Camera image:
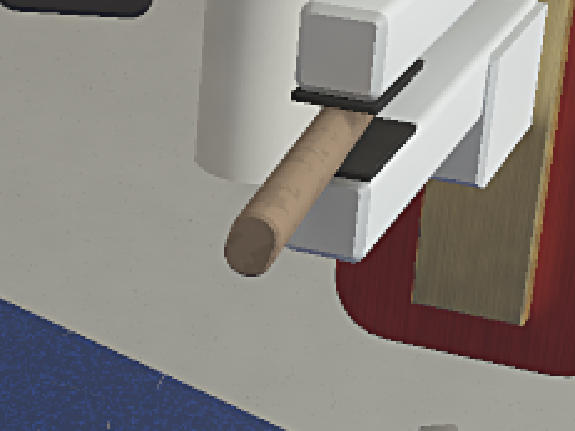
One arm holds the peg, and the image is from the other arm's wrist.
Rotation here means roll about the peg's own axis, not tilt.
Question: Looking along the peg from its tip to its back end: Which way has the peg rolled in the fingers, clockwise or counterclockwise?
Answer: Clockwise
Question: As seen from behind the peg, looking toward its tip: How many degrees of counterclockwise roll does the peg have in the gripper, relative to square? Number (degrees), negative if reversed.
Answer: 16
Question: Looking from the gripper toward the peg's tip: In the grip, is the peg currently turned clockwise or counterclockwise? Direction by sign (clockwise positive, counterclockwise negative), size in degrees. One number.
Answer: -16
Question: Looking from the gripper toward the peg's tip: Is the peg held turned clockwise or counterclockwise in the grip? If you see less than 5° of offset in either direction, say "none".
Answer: Counterclockwise
